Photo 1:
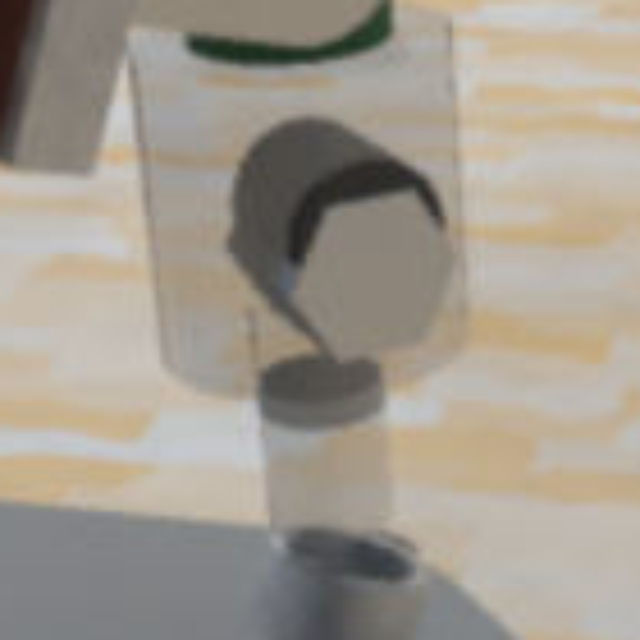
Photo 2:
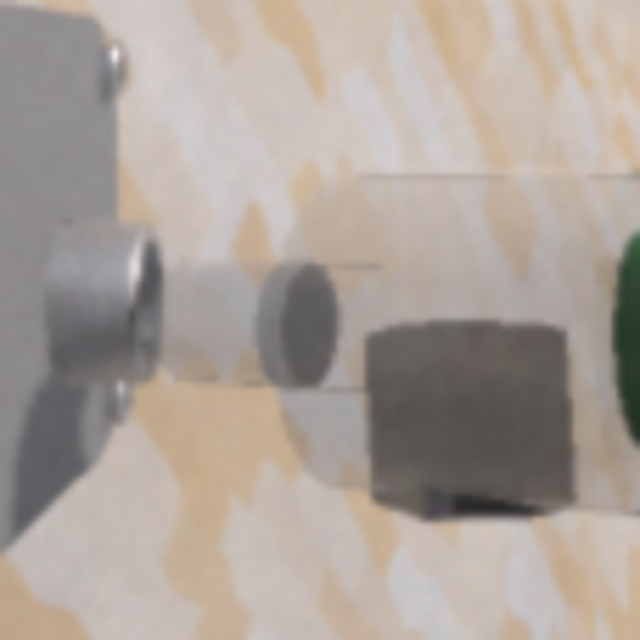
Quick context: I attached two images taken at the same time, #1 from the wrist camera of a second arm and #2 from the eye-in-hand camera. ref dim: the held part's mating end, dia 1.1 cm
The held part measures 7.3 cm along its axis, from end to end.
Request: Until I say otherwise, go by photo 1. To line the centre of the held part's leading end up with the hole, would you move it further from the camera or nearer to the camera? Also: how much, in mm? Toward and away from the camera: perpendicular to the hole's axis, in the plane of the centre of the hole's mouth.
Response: 3.0 mm further
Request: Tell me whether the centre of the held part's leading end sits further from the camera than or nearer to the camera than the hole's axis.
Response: nearer
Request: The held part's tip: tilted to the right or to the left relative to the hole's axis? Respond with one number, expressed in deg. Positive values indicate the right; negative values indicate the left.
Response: 18
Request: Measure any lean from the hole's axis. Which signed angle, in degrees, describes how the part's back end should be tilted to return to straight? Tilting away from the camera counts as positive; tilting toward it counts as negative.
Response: +11°
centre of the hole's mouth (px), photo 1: [353, 555]
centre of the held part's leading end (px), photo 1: [332, 519]
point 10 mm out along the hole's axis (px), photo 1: [383, 451]
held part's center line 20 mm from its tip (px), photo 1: [314, 307]
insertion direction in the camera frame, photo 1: [-0.29, 0.93, 0.22]
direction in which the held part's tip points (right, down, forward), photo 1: [0.03, 0.91, 0.41]
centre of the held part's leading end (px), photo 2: [181, 320]
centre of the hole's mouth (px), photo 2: [151, 301]
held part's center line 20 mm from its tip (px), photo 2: [376, 328]
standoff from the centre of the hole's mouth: 3.6 mm
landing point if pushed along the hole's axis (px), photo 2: [143, 320]
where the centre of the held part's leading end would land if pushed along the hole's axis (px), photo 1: [321, 557]
